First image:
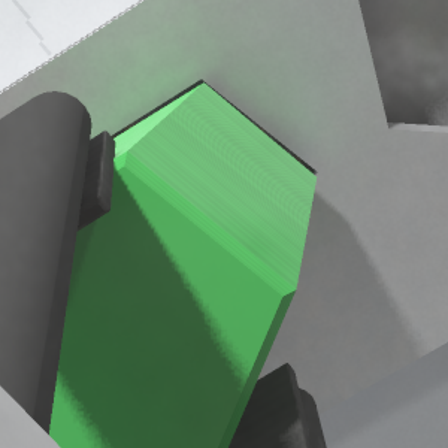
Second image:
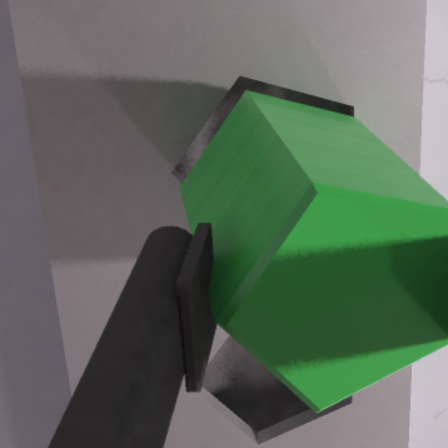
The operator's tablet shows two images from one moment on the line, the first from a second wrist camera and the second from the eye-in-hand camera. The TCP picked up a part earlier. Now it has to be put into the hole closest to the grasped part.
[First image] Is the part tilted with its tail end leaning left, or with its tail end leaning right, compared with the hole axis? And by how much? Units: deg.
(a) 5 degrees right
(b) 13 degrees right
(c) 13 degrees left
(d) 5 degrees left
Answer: d
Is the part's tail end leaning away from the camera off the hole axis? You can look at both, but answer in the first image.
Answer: no
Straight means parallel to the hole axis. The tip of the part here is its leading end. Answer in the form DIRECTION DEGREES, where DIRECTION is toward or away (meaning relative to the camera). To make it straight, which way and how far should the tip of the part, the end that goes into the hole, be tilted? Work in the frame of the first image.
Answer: toward 2
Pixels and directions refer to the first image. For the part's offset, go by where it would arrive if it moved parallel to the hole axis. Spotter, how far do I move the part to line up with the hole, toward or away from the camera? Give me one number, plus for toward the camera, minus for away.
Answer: -1.1 mm
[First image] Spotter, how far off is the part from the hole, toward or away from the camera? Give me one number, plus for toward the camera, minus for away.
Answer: +1.1 mm
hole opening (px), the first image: (196, 201)
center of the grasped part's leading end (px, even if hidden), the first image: (198, 202)
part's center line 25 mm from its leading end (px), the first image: (170, 248)
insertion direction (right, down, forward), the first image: [-0.01, -0.27, 0.96]
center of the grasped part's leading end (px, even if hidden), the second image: (279, 175)
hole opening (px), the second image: (275, 165)
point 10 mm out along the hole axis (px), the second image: (281, 183)
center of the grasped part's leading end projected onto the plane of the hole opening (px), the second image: (277, 169)
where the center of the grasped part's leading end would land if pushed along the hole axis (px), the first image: (200, 196)
